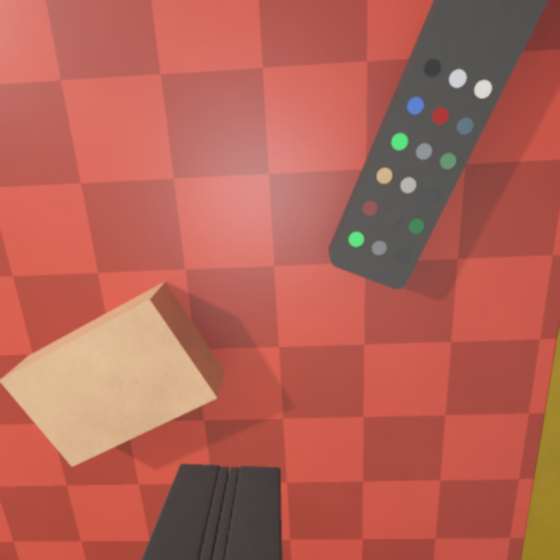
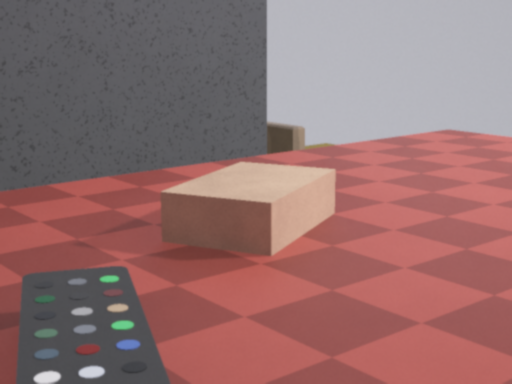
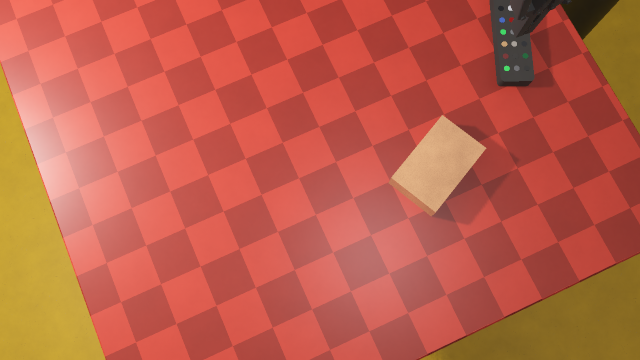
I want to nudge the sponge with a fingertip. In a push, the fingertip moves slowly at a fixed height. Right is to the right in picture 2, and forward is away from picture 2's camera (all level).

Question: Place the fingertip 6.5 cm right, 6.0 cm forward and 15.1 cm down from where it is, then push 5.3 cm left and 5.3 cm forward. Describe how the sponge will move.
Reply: It slides, and turns clockwise by about 40° (seen from above).
